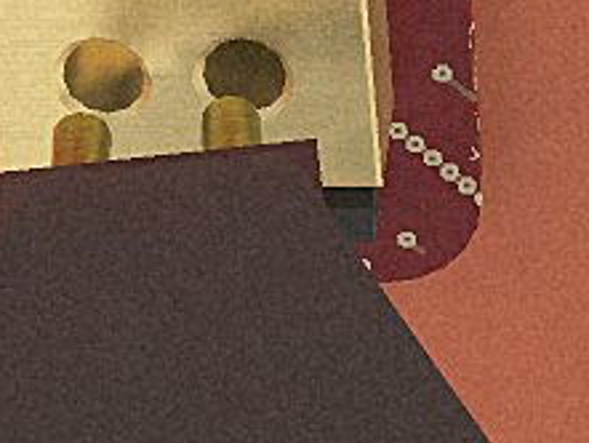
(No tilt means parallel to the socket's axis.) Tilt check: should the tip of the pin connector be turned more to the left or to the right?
right
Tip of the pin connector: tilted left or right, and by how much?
Left by 10°
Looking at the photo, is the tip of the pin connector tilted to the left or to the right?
To the left.
